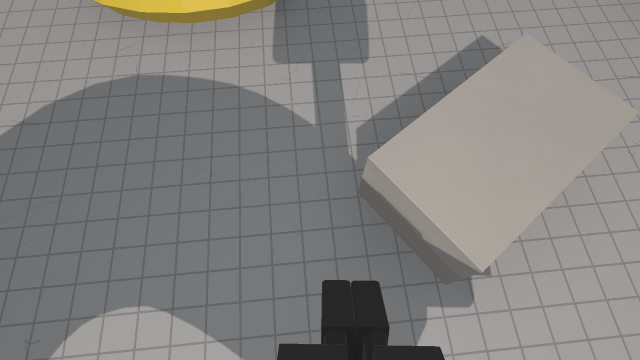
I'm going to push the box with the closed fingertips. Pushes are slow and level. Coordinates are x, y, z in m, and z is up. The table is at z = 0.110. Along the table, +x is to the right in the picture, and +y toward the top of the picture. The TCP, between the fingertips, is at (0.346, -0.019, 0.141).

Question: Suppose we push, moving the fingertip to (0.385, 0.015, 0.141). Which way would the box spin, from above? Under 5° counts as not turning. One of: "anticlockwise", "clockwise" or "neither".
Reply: neither

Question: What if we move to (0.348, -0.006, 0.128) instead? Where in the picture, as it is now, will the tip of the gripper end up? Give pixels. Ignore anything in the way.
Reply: (349, 268)

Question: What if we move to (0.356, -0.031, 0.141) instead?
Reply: (381, 344)

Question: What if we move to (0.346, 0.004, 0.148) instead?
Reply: (348, 229)

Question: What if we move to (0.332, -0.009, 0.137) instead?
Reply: (307, 274)

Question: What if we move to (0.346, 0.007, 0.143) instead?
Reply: (347, 224)

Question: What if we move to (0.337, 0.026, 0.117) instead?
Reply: (321, 199)
